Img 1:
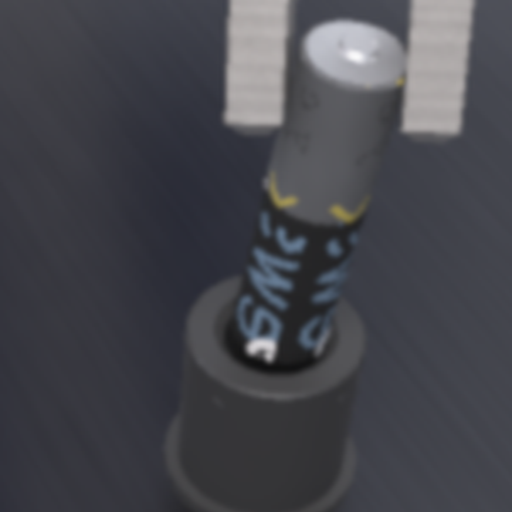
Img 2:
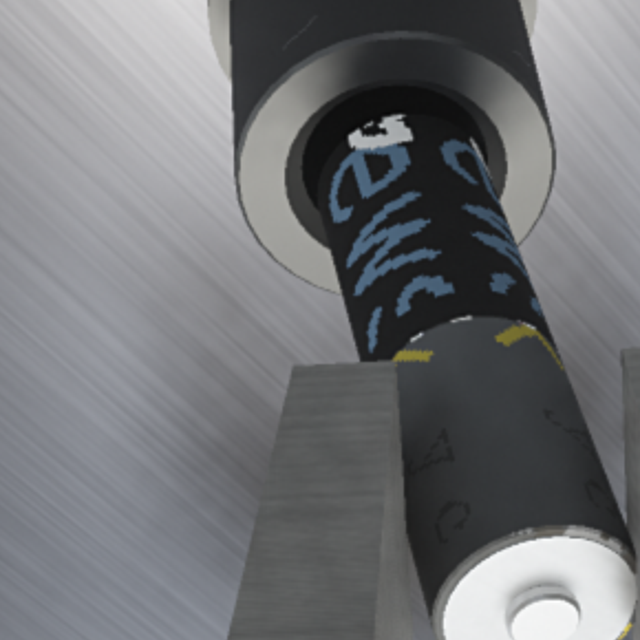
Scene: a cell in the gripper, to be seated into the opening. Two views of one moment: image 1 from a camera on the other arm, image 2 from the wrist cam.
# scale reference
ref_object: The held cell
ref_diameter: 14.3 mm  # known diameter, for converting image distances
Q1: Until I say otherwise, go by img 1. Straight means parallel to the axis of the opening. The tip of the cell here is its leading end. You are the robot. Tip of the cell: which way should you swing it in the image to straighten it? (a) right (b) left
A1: a
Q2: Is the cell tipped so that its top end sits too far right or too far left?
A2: right
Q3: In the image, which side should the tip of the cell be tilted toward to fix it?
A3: Right
